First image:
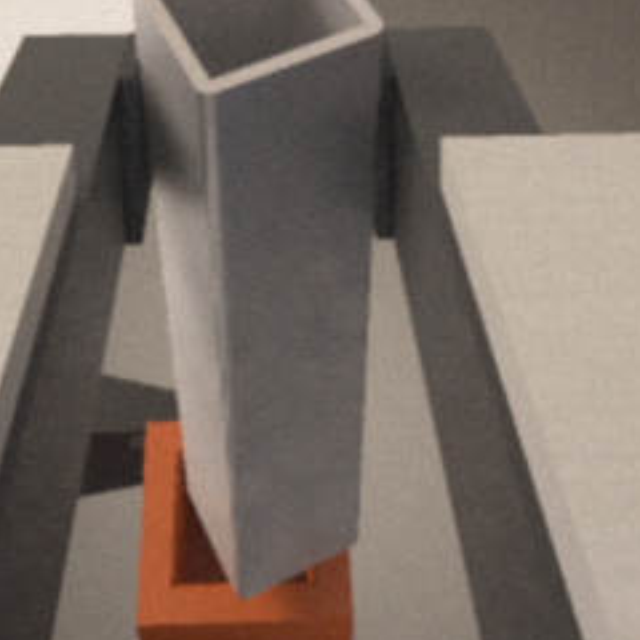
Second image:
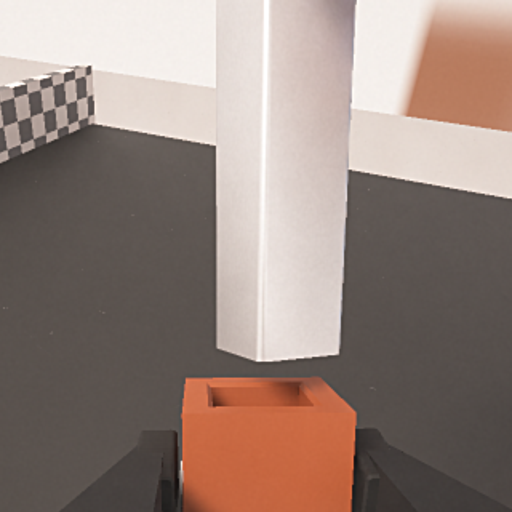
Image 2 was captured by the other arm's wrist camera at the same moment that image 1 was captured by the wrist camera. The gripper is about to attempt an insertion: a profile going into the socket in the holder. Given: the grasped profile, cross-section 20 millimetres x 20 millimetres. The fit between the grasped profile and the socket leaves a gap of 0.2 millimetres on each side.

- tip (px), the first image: (272, 512)
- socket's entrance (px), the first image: (244, 515)
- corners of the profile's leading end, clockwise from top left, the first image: (185, 483), (301, 429), (361, 541), (239, 603)
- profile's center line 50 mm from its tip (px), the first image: (265, 321)
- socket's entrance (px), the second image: (259, 393)
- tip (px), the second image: (275, 350)
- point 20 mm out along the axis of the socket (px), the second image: (261, 298)
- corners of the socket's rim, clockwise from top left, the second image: (210, 383), (299, 382), (317, 404), (213, 405)
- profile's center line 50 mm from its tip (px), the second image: (281, 100)
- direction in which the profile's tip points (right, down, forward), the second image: [0.01, 0.97, 0.23]
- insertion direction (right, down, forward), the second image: [0.01, 0.98, 0.22]
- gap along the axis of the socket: 8.5 mm
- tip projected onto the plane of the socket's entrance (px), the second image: (275, 388)
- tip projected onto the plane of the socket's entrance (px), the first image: (272, 538)
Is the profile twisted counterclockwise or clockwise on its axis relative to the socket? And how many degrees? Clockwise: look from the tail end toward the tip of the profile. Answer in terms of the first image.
counterclockwise, 25 deg
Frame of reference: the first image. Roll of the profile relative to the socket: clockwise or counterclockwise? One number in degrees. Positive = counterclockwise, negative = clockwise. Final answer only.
25
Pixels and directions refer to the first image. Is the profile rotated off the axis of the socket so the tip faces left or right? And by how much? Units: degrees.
right, 1 deg
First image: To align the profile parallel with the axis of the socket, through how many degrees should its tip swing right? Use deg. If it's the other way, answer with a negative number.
-1
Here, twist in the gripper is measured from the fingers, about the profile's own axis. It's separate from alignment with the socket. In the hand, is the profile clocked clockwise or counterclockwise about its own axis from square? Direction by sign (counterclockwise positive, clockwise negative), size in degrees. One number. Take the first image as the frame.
25
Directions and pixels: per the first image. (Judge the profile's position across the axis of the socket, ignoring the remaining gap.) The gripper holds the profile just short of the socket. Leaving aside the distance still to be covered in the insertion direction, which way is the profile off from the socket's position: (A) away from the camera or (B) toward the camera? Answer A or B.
B
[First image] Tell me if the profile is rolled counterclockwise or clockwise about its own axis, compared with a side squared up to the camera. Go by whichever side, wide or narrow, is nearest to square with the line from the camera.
counterclockwise
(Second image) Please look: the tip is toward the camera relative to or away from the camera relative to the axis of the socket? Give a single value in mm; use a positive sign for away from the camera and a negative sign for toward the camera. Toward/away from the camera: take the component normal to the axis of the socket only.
4.8
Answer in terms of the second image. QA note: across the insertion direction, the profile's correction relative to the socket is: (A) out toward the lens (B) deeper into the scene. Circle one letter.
A
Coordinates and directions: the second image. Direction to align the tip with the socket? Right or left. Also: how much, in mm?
left, 3.3 mm
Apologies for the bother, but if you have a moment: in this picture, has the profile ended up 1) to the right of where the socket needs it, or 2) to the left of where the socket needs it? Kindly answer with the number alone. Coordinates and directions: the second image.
1
